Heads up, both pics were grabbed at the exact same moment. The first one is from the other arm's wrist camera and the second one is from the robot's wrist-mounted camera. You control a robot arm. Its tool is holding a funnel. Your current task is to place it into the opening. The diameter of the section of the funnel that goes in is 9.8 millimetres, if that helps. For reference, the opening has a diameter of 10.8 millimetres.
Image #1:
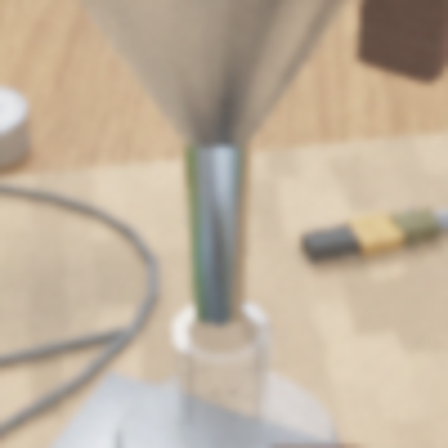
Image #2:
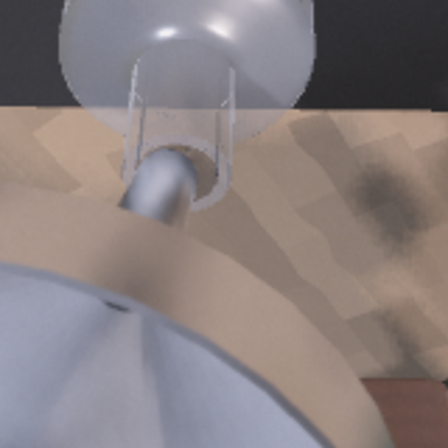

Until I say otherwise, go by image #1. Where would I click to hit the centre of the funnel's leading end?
[218, 316]
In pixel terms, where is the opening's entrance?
[221, 329]
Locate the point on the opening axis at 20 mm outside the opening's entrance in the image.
[218, 218]
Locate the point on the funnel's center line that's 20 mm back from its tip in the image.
[217, 184]
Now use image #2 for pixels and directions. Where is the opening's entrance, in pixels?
[176, 174]
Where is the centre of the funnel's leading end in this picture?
[167, 176]
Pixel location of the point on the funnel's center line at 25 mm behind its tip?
[127, 275]
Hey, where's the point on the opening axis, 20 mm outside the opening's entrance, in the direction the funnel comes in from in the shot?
[167, 291]
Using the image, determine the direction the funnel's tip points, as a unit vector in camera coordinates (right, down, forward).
[0.24, -0.52, 0.82]
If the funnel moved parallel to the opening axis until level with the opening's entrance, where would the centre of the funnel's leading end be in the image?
[168, 168]
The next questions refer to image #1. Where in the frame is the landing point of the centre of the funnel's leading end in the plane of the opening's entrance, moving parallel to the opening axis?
[218, 323]
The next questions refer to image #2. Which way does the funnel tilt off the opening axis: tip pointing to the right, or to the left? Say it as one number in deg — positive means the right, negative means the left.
+8
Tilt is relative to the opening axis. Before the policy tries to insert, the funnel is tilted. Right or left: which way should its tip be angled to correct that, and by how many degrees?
Left, 8 degrees
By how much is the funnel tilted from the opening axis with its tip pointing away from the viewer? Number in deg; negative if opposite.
+17
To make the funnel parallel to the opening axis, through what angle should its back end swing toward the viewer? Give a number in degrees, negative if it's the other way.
-17
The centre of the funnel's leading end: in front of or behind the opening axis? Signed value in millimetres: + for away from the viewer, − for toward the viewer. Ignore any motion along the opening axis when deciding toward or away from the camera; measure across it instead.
-1.0
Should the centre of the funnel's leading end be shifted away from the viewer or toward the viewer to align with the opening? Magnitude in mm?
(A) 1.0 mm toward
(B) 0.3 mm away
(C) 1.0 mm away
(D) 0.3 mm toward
C
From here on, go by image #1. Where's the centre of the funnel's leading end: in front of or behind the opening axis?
Behind
